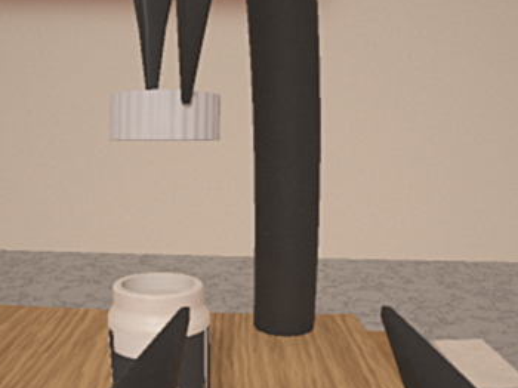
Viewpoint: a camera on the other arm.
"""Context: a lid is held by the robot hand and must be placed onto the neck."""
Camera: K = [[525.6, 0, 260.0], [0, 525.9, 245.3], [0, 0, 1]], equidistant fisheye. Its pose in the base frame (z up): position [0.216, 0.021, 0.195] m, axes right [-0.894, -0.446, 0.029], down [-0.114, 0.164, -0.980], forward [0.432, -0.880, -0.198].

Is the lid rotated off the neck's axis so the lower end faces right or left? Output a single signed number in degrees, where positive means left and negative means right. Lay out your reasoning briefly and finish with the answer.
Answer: Lower end at [164, 140]
20 mm back along its center line: [165, 102]
If it were straight, that would be at [165, 102]
The difference has a component of 0.1 px left
At about 1.91 px/mm, that's 0.1 / 1.91 = 0.1 mm
Its rear end leans asin(0.1 / 20) = 0° that way
Answer: 0
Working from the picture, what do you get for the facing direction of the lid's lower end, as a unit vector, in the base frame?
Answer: [-0.01, 0.01, -1.00]
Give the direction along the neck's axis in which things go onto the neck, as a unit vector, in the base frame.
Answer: [0.00, 0.00, -1.00]
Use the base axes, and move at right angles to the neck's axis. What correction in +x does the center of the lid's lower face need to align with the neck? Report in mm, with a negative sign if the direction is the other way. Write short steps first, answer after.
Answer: Move right ≈ -3.6 mm, along [-0.80, -0.61, 0.00]
Move away from the camera ≈ 5.3 mm, along [0.61, -0.80, 0.00]
x: -3.6 × -0.8 + 5.3 × 0.61 = 6.1 mm
Answer: 6.1
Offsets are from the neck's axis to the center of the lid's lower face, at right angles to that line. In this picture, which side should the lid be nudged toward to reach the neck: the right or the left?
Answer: It should be nudged toward the left.
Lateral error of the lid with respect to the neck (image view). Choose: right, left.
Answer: Right
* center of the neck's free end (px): [158, 283]
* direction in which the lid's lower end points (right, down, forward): [-0.03, 0.98, 0.19]
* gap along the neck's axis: 78.4 mm
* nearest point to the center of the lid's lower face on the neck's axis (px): [157, 140]
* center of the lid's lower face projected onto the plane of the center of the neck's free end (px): [164, 285]
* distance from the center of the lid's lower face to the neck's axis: 6.4 mm
